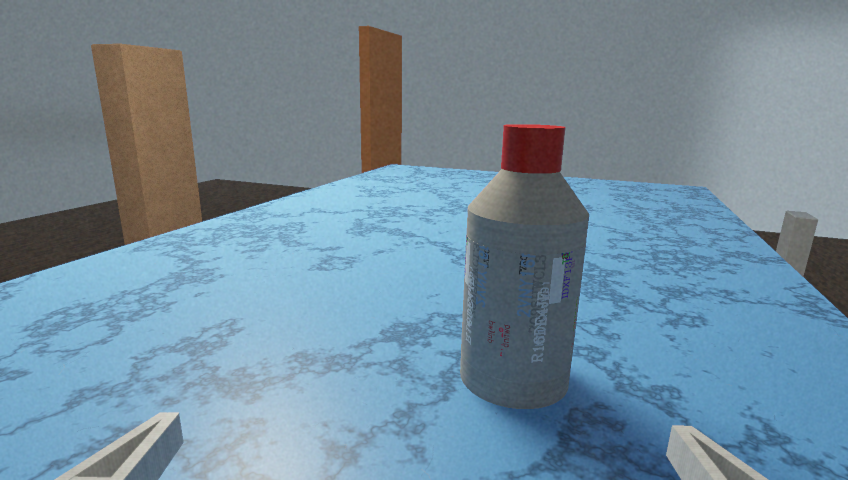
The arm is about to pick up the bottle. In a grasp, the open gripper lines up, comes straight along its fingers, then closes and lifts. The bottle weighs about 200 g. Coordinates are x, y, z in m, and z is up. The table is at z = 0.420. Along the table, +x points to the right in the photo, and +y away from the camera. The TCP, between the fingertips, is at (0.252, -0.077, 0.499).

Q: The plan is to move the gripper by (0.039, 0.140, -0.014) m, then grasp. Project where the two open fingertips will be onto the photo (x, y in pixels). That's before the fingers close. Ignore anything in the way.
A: (402, 264) and (603, 269)

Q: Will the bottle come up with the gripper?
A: Yes.

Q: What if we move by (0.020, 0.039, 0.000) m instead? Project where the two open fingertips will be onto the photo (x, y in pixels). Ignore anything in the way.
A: (319, 336) and (670, 344)

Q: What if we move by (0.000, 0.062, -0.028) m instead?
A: (278, 376) and (567, 383)
